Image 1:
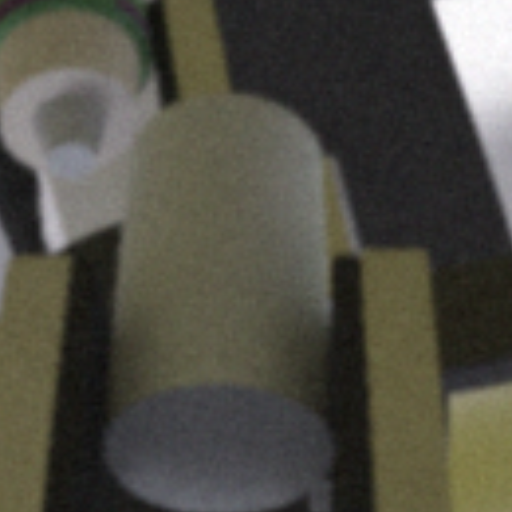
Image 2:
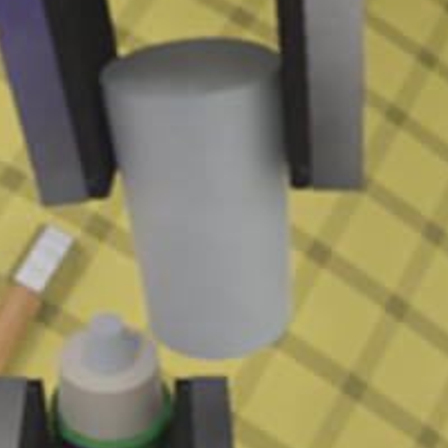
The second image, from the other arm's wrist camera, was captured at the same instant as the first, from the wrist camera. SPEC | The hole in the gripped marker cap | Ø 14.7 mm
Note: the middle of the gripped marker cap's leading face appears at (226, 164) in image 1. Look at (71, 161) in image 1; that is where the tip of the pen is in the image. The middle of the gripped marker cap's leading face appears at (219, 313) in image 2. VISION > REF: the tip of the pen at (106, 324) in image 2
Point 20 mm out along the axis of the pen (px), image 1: (85, 332)
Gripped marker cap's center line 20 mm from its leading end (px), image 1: (221, 341)
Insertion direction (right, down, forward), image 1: [-0.15, -0.82, 0.54]
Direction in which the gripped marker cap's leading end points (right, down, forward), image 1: [-0.01, -0.83, 0.55]
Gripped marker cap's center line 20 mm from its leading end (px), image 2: (202, 161)
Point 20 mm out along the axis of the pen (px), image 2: (99, 179)
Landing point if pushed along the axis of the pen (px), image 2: (218, 332)
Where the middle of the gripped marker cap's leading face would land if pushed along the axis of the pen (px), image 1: (221, 142)
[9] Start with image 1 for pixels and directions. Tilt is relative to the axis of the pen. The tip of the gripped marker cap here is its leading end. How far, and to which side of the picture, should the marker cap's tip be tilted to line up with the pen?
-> 8° to the left
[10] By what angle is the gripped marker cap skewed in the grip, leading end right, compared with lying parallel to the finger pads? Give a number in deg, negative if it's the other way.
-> 0
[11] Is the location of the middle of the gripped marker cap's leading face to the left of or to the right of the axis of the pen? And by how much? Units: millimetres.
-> 13.4 mm right
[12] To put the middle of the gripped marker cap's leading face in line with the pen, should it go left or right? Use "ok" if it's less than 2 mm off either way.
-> Left
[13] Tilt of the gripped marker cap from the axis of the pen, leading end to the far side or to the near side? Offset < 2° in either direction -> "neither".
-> neither
